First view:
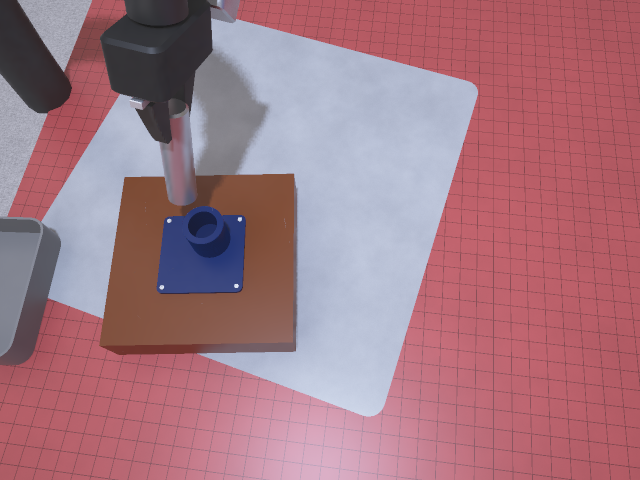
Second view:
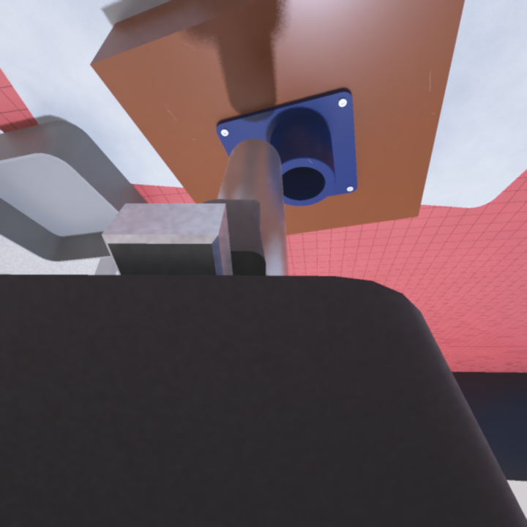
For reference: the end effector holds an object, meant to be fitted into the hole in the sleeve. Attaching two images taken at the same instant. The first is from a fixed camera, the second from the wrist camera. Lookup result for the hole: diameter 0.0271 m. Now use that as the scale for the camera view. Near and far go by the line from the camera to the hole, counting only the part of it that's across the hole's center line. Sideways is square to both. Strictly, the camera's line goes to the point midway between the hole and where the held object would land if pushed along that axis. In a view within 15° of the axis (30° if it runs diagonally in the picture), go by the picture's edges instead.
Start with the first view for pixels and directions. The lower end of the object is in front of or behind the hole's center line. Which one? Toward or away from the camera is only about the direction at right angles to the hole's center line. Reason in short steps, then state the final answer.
The first view: leading end at [182, 197], hole at [202, 224]
The second view: leading end at [254, 164], hole at [301, 184]
Let g be the gap along the axis, d the offset away from the first view's camera, and s the offset to the right in the first view
s ≈ -3.3 mm
In the first view it looks 31.1 mm out along the axis: 0.47 g + 0.88 d + 0.01 s = 31.1
In the second view it looks -11.7 mm out along the axis: 0.72 g - 0.53 d - 0.45 s = -11.7
Solving: g = 5.5 mm, d = 32.4 mm
So: Behind

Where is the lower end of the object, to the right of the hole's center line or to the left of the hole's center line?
Left

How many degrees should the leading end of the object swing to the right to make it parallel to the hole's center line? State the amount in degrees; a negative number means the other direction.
16

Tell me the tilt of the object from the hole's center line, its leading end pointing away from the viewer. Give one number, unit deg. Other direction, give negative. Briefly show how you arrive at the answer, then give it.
Leading end at [182, 197]
50 mm back along its center line: [177, 155]
If it were straight, that would be at [167, 170]
The difference has a component of 10.9 px away from the viewer
At about 0.99 px/mm, that's 10.9 / 0.99 = 11.0 mm
Its tail end leans asin(11.0 / 50) = 13° that way, so its leading end points toward the viewer
So: -13

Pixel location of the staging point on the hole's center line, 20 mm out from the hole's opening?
[197, 215]

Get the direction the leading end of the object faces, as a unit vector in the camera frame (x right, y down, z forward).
[-0.11, 0.66, 0.74]

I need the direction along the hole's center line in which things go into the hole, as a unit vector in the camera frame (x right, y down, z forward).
[0.02, 0.38, 0.93]

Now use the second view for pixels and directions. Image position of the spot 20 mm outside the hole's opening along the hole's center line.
[302, 211]

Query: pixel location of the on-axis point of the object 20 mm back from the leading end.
[253, 180]

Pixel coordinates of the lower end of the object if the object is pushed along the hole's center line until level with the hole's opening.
[255, 156]

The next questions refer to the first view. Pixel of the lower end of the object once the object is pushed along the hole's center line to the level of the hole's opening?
[184, 199]

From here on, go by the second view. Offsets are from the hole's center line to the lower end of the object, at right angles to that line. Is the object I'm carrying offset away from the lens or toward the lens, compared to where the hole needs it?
It's offset toward the lens.

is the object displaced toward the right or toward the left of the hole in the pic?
toward the left
